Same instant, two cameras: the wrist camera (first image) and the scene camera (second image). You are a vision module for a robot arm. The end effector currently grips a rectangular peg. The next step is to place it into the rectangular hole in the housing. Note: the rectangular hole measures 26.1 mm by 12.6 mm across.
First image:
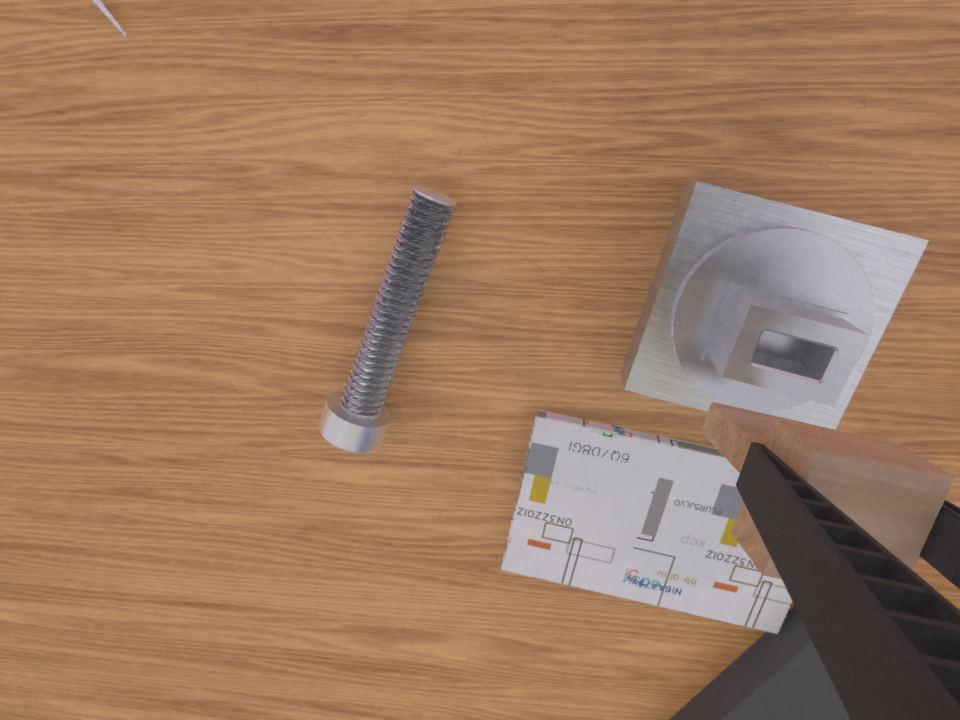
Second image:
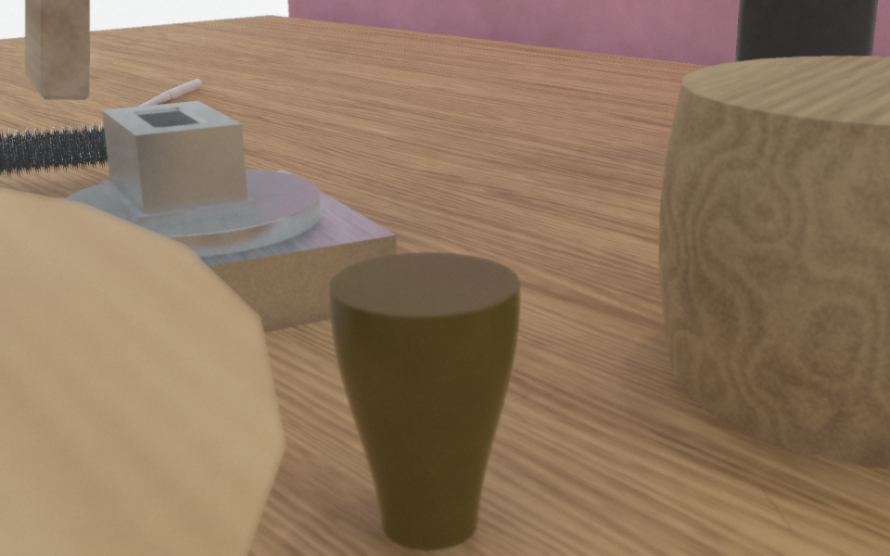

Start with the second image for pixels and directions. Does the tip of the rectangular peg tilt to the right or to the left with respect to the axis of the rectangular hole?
left
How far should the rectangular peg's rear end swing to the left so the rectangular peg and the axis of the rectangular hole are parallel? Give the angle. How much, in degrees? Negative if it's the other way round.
7
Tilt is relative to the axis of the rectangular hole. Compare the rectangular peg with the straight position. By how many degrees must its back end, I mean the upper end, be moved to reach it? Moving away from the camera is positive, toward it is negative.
+4°
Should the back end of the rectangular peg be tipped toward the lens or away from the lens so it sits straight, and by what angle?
Away from the lens, 4°
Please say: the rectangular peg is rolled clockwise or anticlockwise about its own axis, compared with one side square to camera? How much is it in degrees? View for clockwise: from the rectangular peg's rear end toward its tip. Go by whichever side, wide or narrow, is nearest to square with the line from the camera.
anticlockwise, 10 degrees
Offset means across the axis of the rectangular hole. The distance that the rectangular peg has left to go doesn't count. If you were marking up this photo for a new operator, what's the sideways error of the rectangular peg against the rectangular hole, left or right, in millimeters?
Left, 28.8 mm
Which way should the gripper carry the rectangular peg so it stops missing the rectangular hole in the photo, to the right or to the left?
It should carry it to the right.
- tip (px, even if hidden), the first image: (739, 424)
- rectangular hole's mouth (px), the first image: (793, 356)
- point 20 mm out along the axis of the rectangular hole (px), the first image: (814, 376)
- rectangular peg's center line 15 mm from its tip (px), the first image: (756, 439)
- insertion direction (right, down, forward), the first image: [0.13, -0.33, 0.94]
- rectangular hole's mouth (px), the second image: (169, 116)
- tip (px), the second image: (56, 89)
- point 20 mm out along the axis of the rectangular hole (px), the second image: (161, 43)
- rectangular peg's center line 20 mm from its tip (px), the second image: (56, 15)
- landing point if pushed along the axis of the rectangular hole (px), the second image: (60, 120)
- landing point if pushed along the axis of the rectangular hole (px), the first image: (733, 414)
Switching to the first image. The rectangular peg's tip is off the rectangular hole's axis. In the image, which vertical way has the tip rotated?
Down
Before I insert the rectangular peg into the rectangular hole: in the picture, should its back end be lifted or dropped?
Dropped
